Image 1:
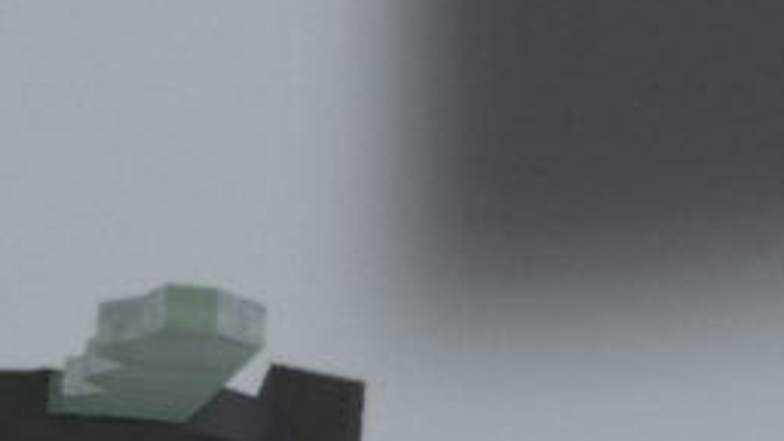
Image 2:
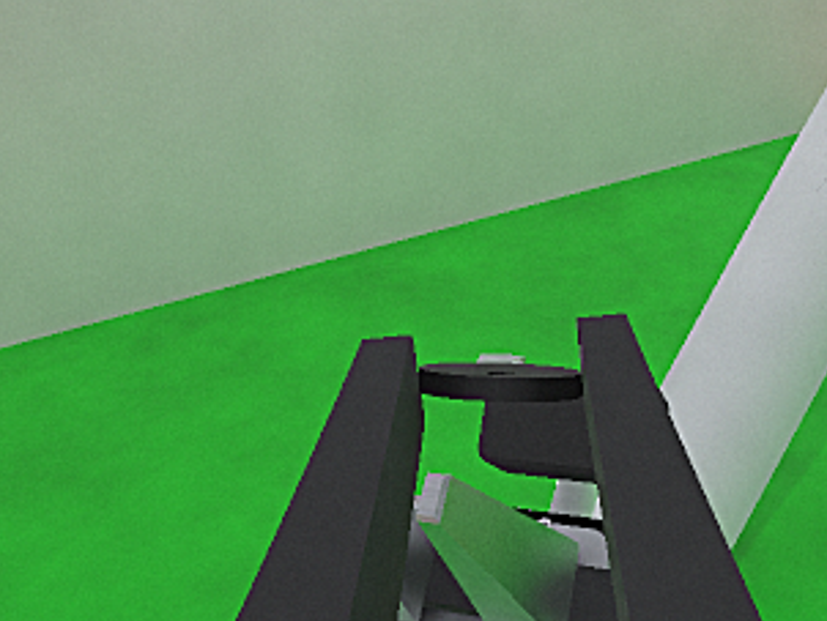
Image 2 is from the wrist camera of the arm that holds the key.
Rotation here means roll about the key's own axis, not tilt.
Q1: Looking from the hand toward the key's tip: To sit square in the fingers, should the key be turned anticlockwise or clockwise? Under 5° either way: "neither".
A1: anticlockwise
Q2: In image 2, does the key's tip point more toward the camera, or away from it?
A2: away
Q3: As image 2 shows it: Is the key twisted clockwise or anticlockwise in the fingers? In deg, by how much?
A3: clockwise, 8°
